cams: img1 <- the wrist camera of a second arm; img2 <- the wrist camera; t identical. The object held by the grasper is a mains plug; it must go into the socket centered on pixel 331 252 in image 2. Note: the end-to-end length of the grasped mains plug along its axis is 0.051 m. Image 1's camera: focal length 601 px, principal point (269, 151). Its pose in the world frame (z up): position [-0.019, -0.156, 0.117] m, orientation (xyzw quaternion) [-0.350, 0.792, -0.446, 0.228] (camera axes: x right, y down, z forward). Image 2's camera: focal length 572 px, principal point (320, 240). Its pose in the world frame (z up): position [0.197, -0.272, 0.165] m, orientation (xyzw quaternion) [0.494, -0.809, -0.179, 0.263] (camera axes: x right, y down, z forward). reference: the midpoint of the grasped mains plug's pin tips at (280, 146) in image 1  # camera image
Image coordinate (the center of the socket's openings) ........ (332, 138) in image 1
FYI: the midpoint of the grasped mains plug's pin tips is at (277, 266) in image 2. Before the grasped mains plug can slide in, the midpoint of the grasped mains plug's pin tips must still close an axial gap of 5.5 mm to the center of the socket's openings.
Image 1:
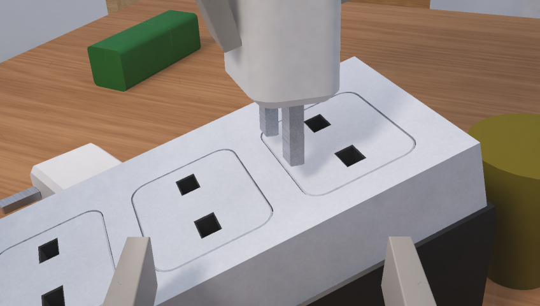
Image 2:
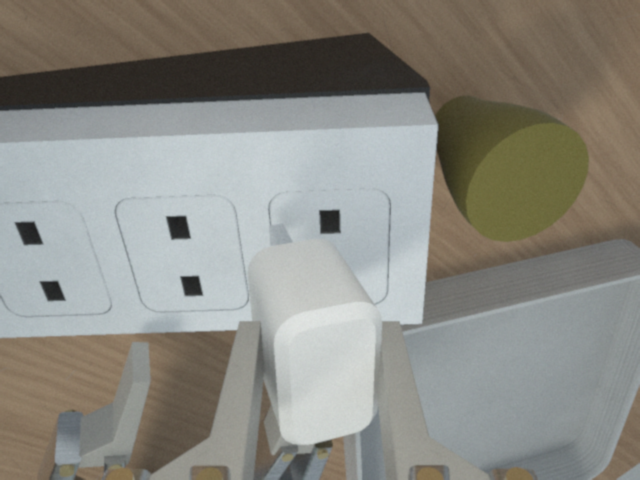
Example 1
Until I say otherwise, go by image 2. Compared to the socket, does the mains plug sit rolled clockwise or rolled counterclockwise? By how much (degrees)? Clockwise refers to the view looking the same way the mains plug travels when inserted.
3° clockwise
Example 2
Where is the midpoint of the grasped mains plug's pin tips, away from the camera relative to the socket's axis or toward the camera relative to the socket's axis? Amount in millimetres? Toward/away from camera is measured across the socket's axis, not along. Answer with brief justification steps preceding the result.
Image 2: tip at (277, 266), socket at (331, 252)
Image 1: tip at (280, 146), socket at (332, 138)
Let g be the gap along the axis, d the offset away from image 2's camera, and s the offset to the right in image 2
s ≈ -15.6 mm
In image 2 it looks 3.6 mm out along the axis: 0.6 g + 0.8 d + 0.06 s = 3.6
In image 1 it looks 1.7 mm out along the axis: 0.83 g - 0.55 d + 0.13 s = 1.7
Solving: g = 5.5 mm, d = 1.5 mm
Answer: 1.5 mm away
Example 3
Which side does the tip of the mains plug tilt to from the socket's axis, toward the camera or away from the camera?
Away
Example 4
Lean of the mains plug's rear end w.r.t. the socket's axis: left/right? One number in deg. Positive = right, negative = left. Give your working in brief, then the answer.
Tip at (277, 266)
50 mm back along its center line: (331, 380)
If it were straight, that would be at (264, 405)
The difference has a component of 66.0 px right
At about 4.55 px/mm, that's 66.0 / 4.55 = 14.5 mm
Its rear end leans asin(14.5 / 50) = 17° that way, so its tip points left
Answer: 17
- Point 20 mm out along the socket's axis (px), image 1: (316, 80)
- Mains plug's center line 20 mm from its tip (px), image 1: (279, 79)
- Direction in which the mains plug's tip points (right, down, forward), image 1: [0.03, 0.91, 0.40]
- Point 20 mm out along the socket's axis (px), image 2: (332, 296)
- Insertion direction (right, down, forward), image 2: [0.00, -0.58, 0.82]
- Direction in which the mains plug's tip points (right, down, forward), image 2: [-0.30, -0.46, 0.84]
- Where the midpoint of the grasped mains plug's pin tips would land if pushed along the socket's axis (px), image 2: (279, 255)
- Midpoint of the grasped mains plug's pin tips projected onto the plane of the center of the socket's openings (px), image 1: (285, 161)
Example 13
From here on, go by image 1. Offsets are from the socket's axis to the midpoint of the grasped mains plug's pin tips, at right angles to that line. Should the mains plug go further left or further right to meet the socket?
right
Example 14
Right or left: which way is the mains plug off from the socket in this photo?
It's off to the left.
